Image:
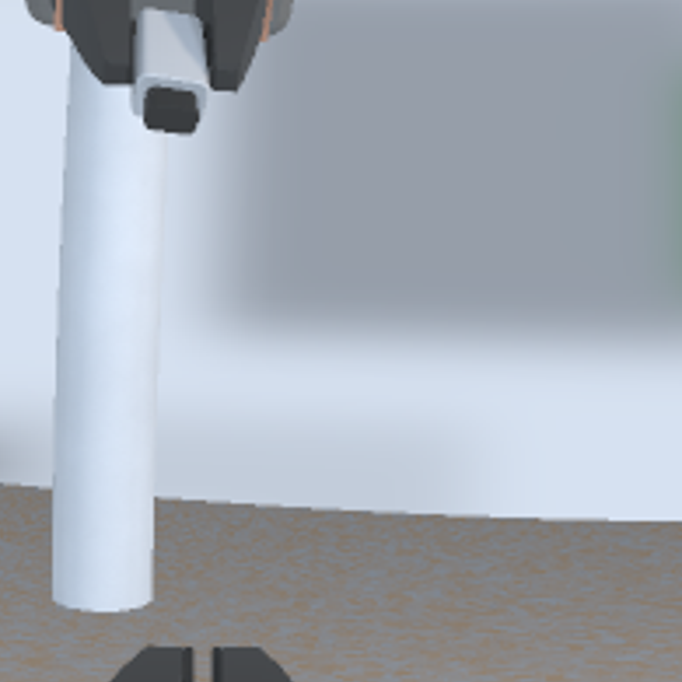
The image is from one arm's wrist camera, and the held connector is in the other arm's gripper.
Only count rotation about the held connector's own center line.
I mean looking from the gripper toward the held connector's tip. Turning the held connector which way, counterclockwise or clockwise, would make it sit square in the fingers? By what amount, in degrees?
clockwise, 7°

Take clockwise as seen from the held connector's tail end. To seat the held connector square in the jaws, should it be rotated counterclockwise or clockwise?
clockwise

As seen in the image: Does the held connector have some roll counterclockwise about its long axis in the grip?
no
